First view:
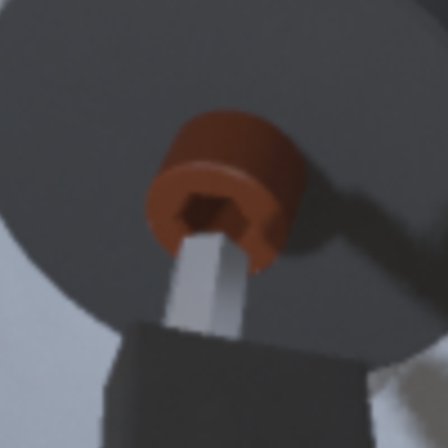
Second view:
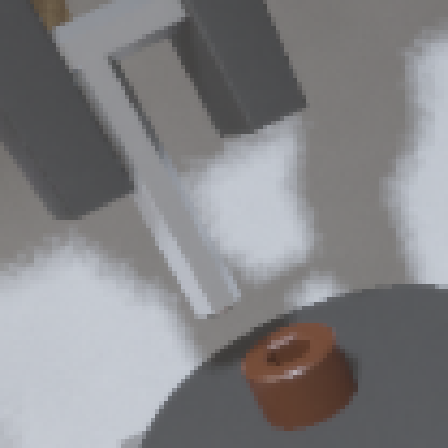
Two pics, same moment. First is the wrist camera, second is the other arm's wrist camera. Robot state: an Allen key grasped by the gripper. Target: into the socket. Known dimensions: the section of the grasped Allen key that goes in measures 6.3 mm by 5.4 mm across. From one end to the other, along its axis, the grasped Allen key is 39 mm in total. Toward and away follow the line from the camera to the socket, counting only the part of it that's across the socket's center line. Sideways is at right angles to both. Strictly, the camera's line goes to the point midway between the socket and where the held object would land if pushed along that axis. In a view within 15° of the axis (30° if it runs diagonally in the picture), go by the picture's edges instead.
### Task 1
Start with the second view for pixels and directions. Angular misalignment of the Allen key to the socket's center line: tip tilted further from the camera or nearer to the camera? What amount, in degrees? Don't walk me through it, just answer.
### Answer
9° nearer

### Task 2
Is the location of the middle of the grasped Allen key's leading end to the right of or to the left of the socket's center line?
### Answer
left

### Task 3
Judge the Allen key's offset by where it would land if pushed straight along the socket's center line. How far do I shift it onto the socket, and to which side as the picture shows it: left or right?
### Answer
5.5 mm to the right

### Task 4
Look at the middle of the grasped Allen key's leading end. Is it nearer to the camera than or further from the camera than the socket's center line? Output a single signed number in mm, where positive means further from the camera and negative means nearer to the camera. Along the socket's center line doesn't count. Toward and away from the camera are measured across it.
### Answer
-0.3
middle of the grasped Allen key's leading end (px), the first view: (212, 256)
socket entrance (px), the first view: (214, 224)
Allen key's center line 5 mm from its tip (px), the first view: (205, 300)
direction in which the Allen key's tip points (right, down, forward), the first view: [0.10, -0.60, 0.79]
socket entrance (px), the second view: (287, 349)
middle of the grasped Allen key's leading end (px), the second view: (220, 307)
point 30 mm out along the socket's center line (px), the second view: (195, 150)
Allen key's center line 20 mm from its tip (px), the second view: (145, 167)
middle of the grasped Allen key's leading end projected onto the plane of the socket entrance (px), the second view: (249, 367)
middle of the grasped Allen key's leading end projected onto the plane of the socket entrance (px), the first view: (241, 185)
